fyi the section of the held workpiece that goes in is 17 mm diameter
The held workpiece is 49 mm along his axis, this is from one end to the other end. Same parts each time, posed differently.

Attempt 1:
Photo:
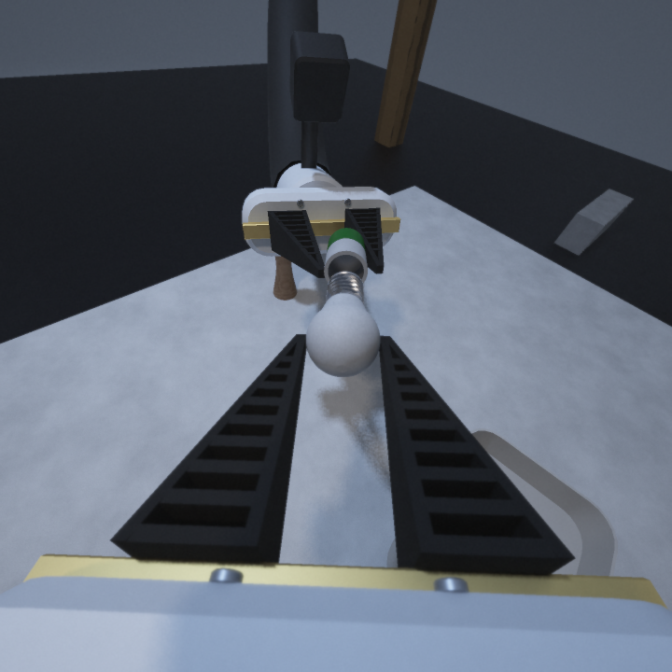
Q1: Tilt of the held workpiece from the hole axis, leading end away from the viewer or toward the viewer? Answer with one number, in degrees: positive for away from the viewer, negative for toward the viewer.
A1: -9

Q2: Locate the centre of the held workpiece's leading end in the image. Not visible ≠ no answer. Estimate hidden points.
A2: (345, 285)

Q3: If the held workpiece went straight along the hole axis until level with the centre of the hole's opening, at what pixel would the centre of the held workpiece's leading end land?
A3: (345, 272)

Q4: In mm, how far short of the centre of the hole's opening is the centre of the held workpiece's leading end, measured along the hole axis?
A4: 14.9 mm

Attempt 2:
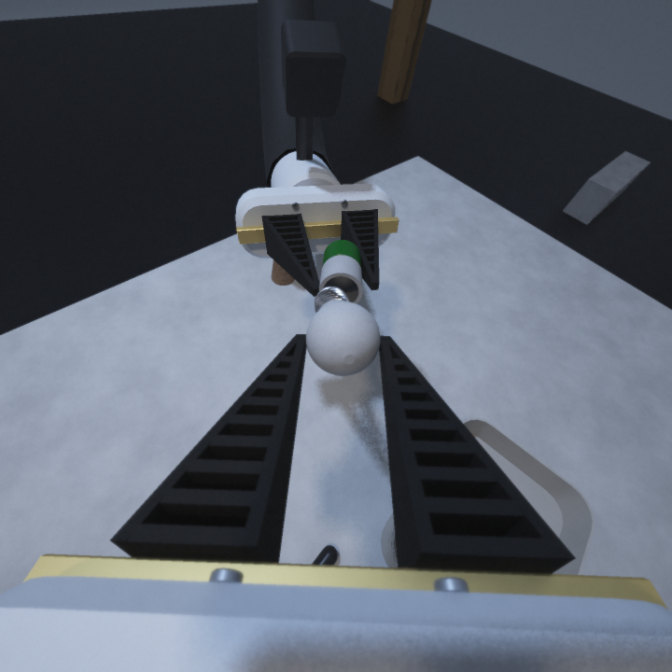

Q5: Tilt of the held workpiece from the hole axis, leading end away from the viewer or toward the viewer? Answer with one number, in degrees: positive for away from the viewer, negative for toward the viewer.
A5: 13

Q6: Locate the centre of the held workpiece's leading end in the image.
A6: (331, 302)

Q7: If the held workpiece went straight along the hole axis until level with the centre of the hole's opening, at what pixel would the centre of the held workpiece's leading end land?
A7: (331, 291)

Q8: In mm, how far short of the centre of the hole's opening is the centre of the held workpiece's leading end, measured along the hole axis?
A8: 8.8 mm

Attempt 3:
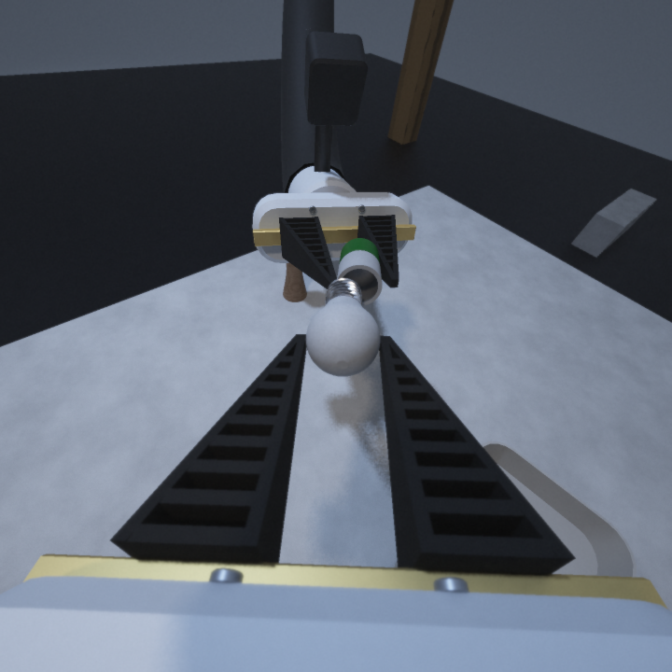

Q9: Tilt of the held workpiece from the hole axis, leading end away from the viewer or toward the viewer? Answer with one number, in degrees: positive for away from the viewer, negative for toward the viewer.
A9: -1

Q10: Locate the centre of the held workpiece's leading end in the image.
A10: (344, 292)

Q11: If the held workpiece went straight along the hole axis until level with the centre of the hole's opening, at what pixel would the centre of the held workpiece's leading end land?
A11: (344, 288)

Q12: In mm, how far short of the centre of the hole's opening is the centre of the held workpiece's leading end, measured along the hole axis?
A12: 4.2 mm

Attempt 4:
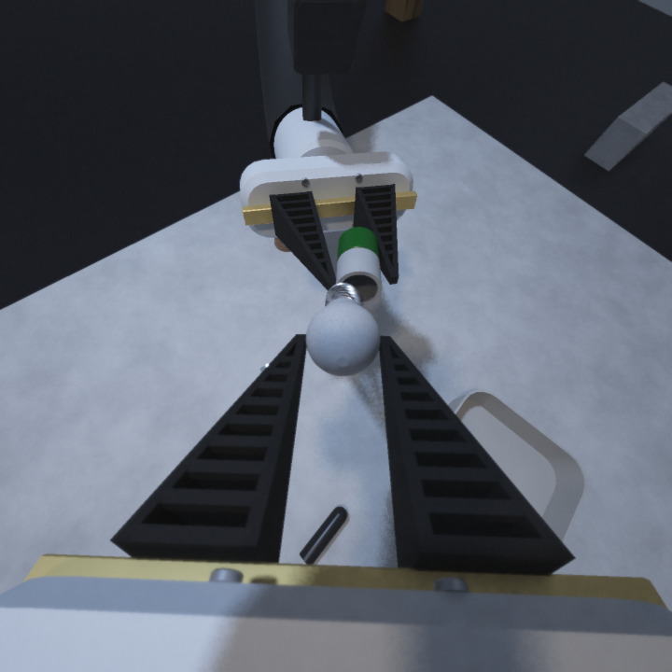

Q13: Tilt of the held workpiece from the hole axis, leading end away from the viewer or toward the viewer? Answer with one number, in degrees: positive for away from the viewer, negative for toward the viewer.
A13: 18

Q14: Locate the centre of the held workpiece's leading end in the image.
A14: (343, 297)

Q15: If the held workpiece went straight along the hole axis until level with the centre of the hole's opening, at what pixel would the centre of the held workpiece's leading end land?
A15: (343, 293)

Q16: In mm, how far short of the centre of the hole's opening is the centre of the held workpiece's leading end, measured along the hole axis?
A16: 3.2 mm

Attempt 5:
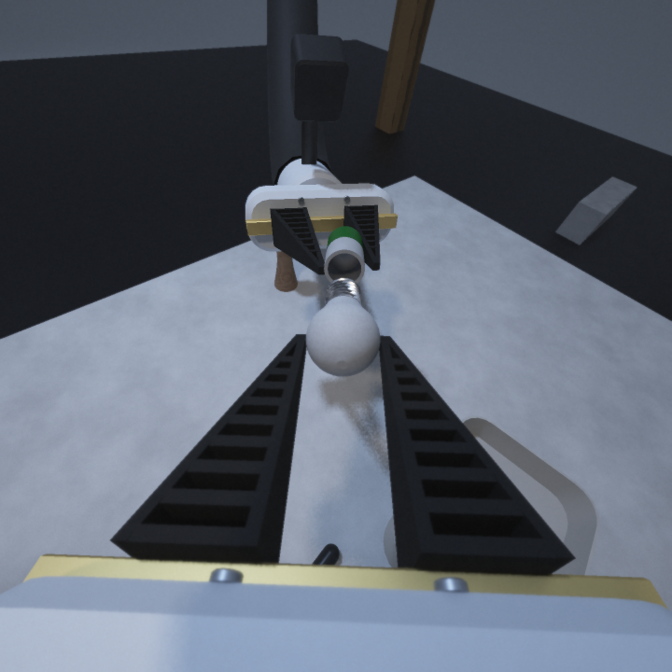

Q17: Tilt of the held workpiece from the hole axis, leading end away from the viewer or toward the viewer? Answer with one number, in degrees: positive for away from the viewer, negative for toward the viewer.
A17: 0

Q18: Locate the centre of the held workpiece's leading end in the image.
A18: (344, 292)

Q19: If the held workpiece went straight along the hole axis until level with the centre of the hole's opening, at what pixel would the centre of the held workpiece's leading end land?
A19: (344, 269)

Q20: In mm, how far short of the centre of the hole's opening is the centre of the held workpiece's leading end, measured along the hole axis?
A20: 25.1 mm

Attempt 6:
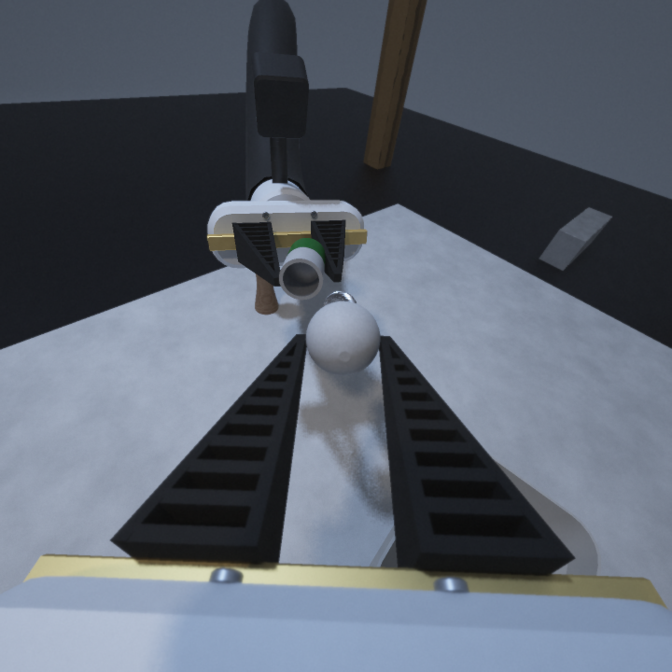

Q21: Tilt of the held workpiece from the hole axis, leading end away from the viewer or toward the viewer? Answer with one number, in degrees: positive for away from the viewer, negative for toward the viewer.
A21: 8

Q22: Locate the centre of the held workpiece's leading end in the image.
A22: (339, 306)

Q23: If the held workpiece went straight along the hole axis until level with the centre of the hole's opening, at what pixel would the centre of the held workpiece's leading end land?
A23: (339, 297)

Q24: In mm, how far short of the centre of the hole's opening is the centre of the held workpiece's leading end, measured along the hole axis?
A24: 10.6 mm

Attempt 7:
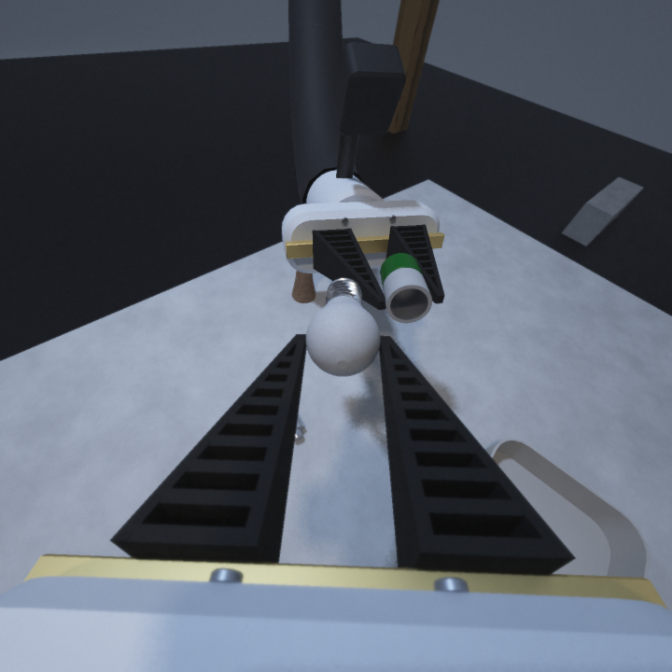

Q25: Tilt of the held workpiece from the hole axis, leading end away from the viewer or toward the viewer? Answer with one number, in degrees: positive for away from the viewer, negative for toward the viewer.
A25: 0

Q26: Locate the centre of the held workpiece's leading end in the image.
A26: (344, 292)

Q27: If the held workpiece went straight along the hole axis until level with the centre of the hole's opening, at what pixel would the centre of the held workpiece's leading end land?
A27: (344, 292)

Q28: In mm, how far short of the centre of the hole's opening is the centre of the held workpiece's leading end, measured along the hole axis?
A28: 0.6 mm

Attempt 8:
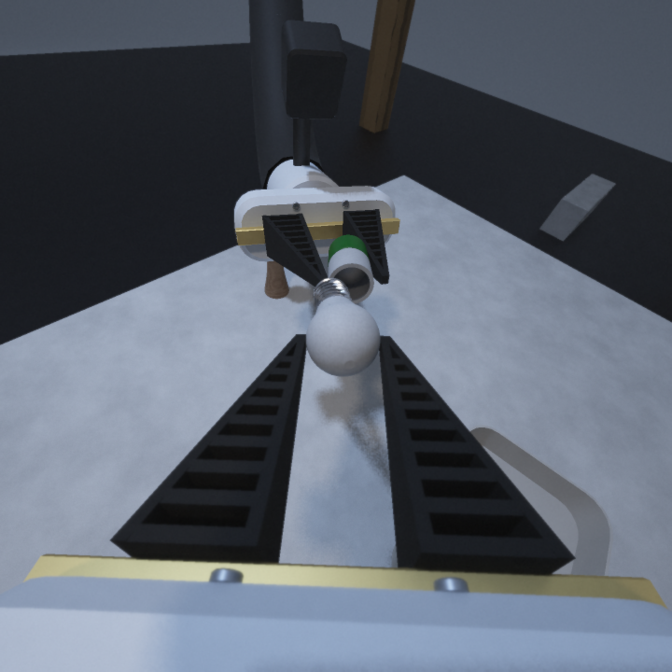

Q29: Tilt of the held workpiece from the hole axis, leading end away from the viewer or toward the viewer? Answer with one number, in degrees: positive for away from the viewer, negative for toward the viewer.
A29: -1

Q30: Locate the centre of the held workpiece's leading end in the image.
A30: (330, 292)

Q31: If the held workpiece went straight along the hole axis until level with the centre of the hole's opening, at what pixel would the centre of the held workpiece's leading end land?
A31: (330, 288)

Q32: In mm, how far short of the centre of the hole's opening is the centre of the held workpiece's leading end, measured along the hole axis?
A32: 3.9 mm
